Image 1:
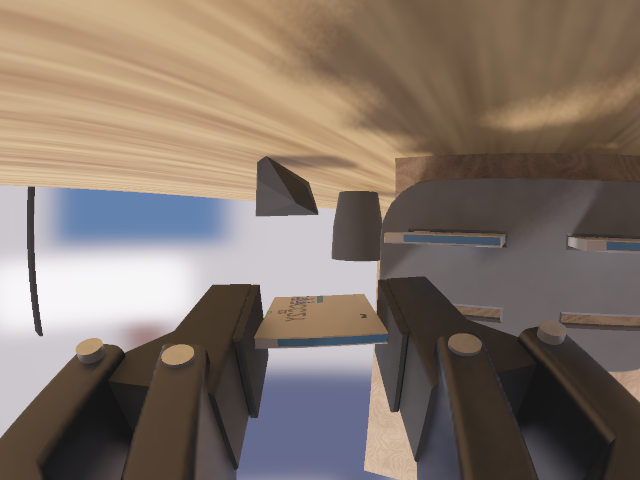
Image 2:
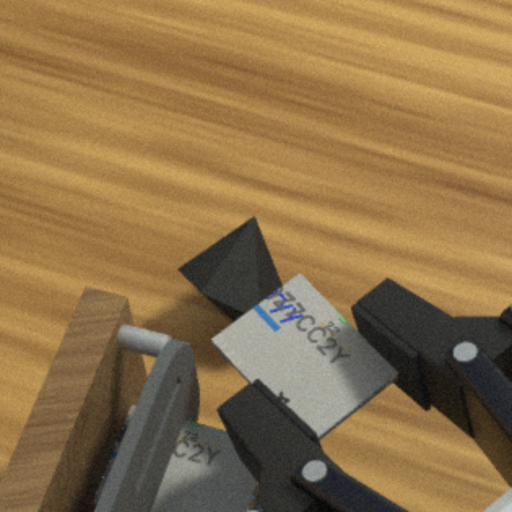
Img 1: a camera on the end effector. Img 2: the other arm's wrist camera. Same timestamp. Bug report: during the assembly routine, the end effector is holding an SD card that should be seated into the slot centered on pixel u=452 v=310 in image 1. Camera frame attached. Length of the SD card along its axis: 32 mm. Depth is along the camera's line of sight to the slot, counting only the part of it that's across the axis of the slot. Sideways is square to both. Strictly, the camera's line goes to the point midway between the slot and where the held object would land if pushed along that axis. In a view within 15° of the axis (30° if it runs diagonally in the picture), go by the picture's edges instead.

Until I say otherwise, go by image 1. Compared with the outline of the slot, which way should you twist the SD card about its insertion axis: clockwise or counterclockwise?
Twist it clockwise.
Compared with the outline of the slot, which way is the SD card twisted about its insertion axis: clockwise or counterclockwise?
It's twisted counterclockwise.
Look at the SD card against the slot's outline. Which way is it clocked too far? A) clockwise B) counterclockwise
B
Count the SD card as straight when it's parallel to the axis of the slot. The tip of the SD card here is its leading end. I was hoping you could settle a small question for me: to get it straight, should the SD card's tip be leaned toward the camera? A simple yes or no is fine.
Yes
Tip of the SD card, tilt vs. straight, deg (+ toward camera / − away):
-28.6°
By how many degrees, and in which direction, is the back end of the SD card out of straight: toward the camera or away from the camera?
28.6°, toward the camera
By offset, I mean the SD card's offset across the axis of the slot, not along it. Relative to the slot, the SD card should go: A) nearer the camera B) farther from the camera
A
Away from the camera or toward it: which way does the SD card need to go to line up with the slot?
toward
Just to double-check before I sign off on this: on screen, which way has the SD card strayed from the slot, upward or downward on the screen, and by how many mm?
Upward, 19.4 mm
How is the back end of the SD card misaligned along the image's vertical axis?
Tilted down
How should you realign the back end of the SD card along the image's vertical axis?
Tilt it up
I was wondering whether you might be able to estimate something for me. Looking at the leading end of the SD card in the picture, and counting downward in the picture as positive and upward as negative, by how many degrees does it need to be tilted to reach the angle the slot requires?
+18.7°
